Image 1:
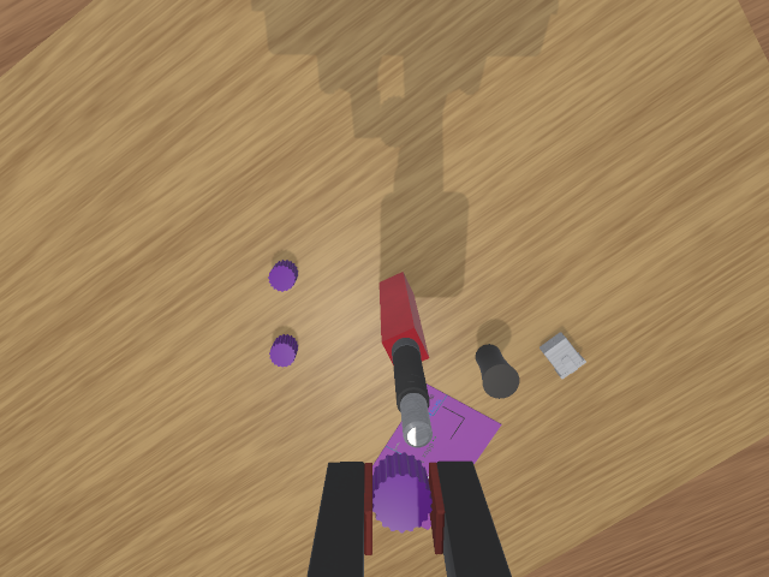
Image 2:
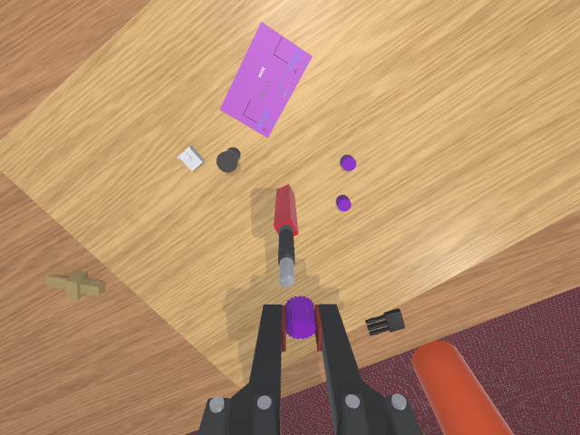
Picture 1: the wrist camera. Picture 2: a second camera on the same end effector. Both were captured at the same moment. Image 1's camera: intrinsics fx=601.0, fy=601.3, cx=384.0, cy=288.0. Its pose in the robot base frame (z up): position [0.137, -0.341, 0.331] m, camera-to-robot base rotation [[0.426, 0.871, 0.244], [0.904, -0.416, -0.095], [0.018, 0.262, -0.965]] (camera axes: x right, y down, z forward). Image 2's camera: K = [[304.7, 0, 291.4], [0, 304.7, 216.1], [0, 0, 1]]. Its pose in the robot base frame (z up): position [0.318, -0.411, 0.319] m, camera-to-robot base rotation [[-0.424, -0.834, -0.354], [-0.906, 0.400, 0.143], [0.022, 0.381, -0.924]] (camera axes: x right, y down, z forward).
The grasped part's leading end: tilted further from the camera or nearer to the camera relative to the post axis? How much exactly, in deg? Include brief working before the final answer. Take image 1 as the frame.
If it were straight, the grasped part would be seen about 33° from end-on
It's seen about 23° from end-on
Its tail end leans 33 - 23 = 10° nearer to the camera, so its leading end points further from the camera
=> 10° further
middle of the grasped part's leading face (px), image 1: [399, 479]
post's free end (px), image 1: [418, 436]
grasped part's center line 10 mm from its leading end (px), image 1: [401, 495]
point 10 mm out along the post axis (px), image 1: [420, 454]
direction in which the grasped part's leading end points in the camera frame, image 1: [-0.01, -0.09, 1.00]
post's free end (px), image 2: [286, 282]
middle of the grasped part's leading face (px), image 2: [299, 305]
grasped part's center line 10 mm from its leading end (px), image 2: [300, 321]
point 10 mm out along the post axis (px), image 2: [286, 292]
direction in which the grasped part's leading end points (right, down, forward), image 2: [-0.03, -0.54, 0.84]
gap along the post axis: 21.5 mm
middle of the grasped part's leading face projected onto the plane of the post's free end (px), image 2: [297, 281]
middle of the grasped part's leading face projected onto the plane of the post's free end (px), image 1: [396, 438]
